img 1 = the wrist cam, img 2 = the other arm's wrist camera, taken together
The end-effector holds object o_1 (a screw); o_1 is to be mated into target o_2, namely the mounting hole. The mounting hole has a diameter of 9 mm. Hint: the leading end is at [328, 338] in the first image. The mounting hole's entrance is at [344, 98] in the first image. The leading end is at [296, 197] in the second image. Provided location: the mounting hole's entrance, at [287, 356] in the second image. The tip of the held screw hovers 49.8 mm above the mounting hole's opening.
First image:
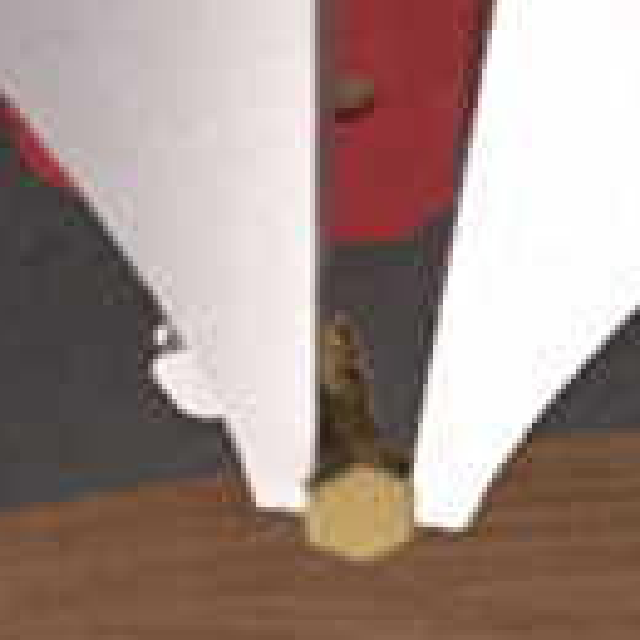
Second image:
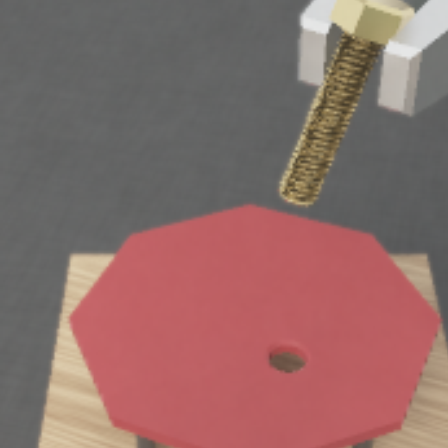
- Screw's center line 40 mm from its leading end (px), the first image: [362, 511]
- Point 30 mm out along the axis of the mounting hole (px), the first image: [330, 221]
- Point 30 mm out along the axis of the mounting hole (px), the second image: [294, 259]
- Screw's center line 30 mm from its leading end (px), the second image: [354, 56]
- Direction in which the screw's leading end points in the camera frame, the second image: [-0.29, 0.80, 0.53]
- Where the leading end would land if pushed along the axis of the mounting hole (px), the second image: [284, 368]
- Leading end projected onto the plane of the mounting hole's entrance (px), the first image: [351, 116]
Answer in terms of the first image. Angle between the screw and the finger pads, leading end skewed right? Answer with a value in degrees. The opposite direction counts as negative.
-10
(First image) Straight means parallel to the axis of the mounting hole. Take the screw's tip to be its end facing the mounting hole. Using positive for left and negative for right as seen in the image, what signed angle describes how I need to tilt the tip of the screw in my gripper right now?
-8°
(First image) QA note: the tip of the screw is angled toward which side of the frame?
Left
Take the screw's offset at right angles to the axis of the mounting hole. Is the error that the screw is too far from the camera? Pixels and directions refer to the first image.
Yes
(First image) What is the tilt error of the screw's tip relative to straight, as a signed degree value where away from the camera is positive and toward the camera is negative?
+20°
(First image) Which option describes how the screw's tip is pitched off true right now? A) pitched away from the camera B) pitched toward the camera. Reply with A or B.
A
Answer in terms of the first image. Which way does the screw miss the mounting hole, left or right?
right
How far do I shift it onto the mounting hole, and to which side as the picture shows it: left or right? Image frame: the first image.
1.5 mm to the left
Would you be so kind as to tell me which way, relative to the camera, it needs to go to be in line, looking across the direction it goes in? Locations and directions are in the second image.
Away from the camera
